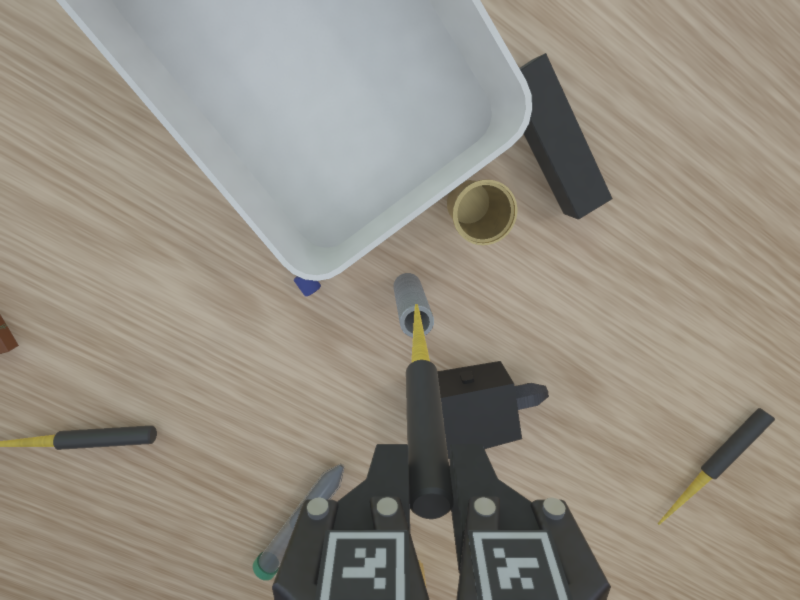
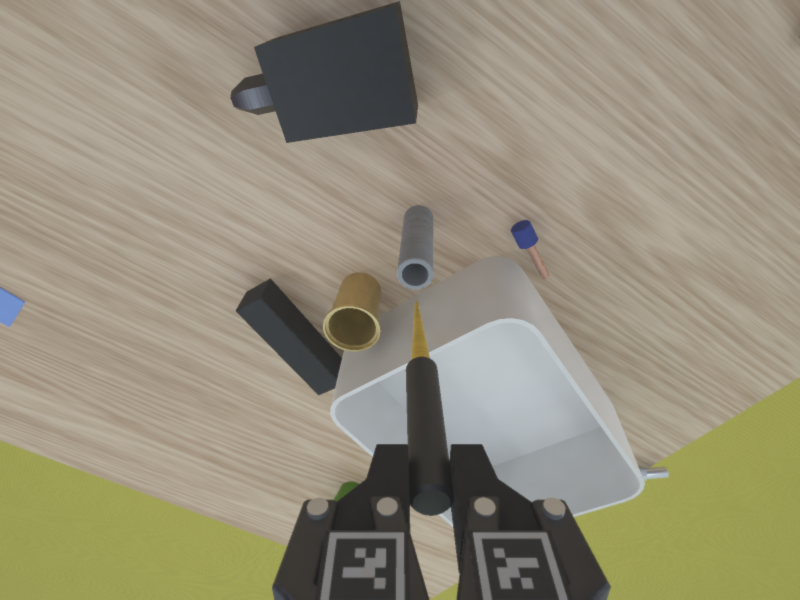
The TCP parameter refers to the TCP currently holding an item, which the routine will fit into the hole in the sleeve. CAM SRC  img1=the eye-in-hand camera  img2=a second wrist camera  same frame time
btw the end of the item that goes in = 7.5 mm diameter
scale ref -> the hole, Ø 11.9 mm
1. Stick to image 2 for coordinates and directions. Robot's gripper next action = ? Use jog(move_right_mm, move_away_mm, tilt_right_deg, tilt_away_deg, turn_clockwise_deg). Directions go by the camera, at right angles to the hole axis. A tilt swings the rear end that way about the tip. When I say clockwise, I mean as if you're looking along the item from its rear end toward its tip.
jog(-1.3, -10.6, -3, 8, 0)
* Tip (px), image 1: (416, 305)
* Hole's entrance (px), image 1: (417, 322)
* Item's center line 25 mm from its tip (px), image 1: (418, 334)
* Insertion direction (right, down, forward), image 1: [-0.06, -0.33, 0.94]
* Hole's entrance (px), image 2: (415, 274)
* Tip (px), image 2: (416, 302)
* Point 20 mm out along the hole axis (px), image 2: (413, 300)
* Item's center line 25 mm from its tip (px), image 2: (418, 331)
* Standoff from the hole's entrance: 6.3 mm
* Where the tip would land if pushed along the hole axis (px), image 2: (416, 294)
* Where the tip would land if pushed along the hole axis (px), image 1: (415, 300)
